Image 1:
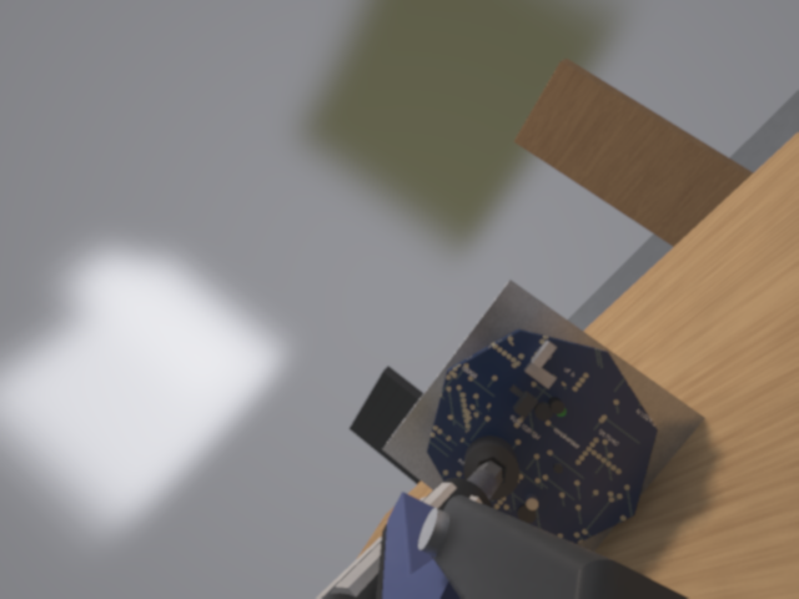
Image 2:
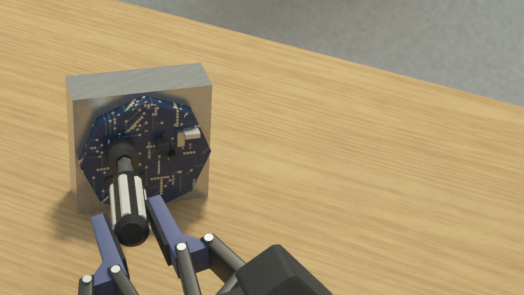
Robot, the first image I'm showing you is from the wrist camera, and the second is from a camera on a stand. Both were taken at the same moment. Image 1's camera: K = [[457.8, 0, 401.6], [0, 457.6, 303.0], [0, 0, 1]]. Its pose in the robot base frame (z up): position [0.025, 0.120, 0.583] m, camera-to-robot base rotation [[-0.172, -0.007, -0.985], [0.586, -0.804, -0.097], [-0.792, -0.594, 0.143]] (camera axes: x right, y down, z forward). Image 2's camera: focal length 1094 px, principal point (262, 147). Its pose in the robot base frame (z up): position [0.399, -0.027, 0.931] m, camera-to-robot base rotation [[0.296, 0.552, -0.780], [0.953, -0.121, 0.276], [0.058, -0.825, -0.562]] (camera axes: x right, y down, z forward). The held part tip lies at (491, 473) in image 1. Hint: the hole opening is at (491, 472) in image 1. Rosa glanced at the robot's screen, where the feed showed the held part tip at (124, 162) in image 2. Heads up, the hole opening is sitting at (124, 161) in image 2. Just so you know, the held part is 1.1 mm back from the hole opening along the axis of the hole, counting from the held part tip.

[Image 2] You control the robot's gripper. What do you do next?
Tilt the held part's tail end 5° right and 15° farther from the camera, pivoting on its tip. Twist it 10° clockwise, as seen from its tail end. Then guide it straight in.
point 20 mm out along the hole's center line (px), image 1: (492, 495)
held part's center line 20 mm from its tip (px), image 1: (475, 493)
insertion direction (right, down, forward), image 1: [0.17, 0.01, 0.99]
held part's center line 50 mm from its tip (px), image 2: (128, 196)
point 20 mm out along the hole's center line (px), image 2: (130, 180)
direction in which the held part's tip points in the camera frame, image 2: [-0.16, -0.37, 0.92]
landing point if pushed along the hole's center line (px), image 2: (124, 161)
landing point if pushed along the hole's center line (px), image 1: (491, 472)
